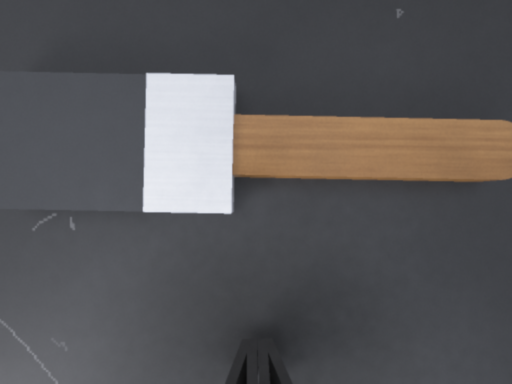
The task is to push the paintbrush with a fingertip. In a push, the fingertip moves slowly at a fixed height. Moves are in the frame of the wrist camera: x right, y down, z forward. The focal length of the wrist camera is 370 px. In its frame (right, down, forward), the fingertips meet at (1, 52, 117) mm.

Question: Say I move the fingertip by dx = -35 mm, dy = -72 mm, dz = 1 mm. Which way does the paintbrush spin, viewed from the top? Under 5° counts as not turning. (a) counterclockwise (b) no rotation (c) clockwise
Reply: c

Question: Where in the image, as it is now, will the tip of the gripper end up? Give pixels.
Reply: (147, 131)

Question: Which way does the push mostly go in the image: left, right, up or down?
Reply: up

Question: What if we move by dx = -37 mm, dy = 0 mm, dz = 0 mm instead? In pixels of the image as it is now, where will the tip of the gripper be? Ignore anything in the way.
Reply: (138, 357)

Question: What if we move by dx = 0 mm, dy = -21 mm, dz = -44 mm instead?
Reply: (258, 351)
